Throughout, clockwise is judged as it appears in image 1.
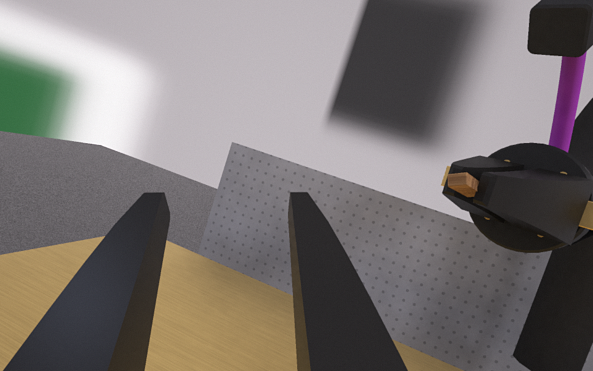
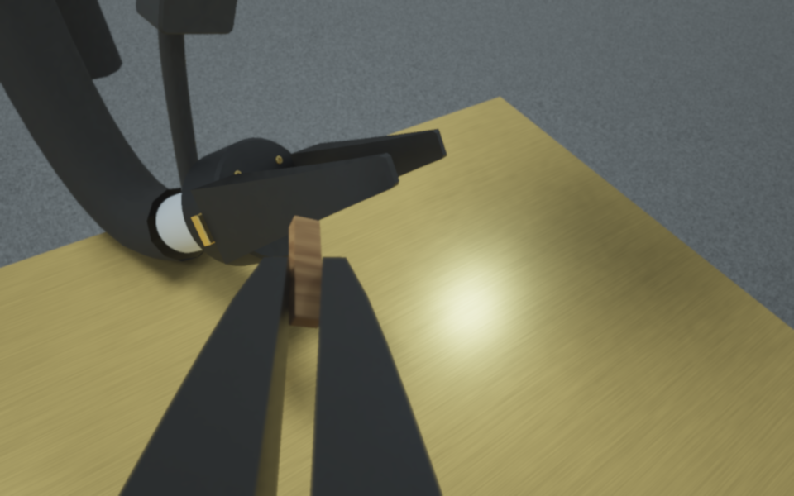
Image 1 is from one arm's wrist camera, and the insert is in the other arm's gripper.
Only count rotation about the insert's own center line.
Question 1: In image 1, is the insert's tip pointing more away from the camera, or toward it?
toward
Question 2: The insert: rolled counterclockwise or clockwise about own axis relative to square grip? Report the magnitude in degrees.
22° counterclockwise
